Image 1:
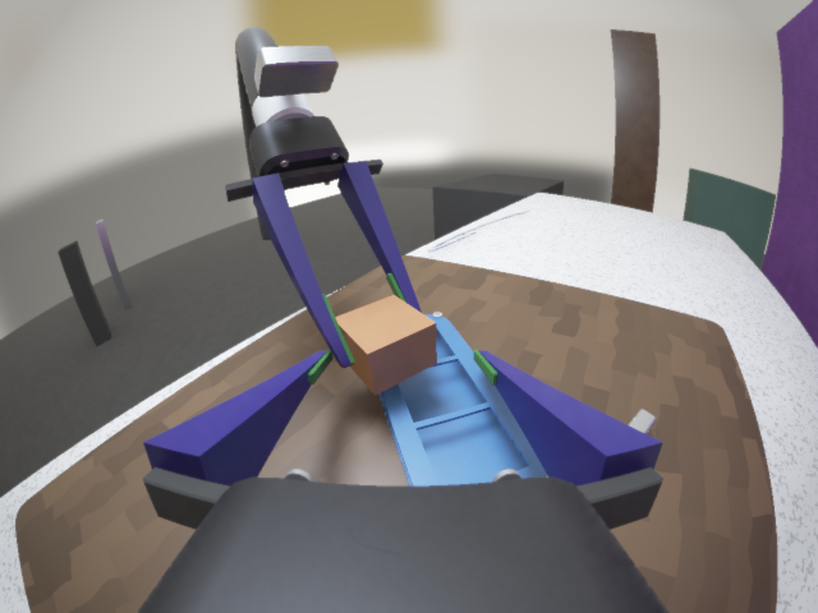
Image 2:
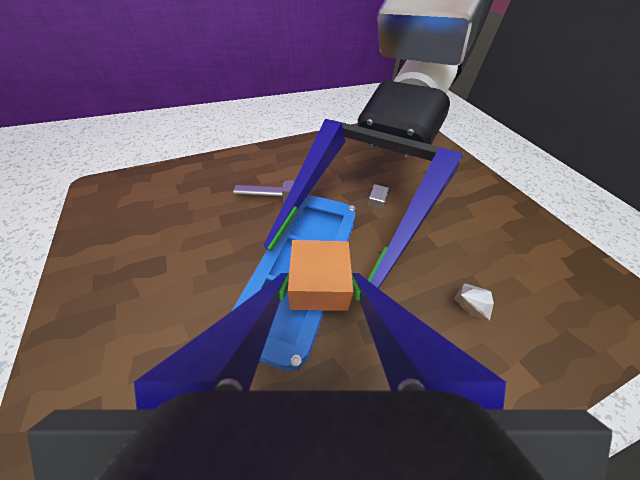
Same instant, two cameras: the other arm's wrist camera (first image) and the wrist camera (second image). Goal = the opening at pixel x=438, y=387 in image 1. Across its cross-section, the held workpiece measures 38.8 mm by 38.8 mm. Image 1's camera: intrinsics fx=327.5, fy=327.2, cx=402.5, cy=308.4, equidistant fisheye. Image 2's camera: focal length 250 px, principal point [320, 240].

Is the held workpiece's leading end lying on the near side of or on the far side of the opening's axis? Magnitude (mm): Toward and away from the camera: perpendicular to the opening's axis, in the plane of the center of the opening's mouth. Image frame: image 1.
far side, 14 mm

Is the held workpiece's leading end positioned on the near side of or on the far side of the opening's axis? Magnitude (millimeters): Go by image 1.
far side, 14 mm

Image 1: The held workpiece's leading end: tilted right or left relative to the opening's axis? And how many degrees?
0°

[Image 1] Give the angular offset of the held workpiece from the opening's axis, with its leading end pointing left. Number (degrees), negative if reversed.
0

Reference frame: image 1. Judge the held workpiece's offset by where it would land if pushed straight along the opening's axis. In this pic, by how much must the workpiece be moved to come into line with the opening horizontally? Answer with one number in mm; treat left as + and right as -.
-27 mm

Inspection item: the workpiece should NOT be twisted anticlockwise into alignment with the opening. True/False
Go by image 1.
True

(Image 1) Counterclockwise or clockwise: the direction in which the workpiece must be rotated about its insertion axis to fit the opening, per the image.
clockwise

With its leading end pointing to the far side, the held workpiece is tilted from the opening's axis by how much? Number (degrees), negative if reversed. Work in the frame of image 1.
2
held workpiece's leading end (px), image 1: [387, 360]
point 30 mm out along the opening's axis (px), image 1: [438, 341]
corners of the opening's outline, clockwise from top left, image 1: [393, 373], [457, 358], [487, 402], [413, 422]
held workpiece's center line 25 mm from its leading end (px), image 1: [382, 322]
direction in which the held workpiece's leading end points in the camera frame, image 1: [0.07, 0.86, 0.51]
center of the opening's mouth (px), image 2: [301, 261]
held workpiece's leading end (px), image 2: [319, 284]
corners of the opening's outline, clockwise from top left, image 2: [288, 237], [331, 249], [315, 289], [268, 274]
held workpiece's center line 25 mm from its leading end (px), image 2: [320, 265]
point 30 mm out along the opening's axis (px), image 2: [299, 238]
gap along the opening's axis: 10 mm
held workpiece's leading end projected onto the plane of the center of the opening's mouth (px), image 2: [318, 291]
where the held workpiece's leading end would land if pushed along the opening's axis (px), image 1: [389, 373]
